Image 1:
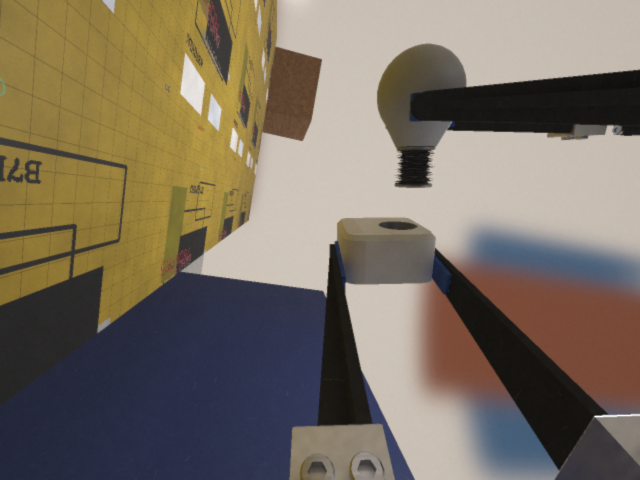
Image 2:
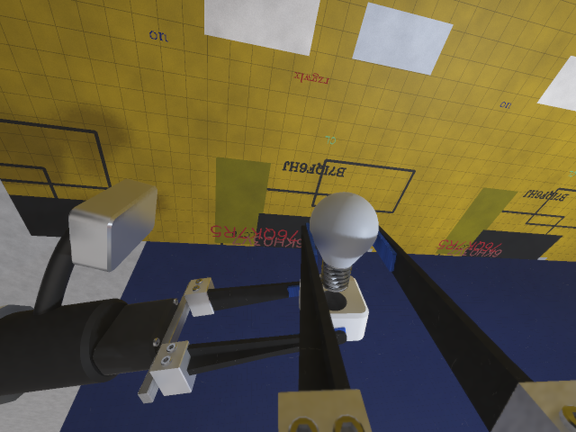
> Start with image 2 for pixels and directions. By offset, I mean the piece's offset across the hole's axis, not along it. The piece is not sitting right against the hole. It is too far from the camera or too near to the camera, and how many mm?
Too near to the camera, by 5.5 mm.
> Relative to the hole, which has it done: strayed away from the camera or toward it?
toward
